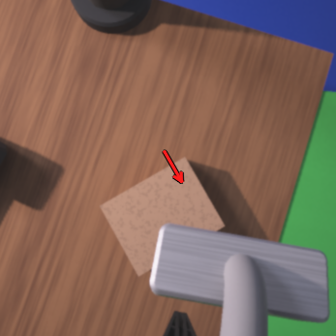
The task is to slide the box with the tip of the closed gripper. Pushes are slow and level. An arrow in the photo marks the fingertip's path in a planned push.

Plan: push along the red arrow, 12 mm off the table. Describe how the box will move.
It slides, and turns clockwise by about 20° (seen from above).
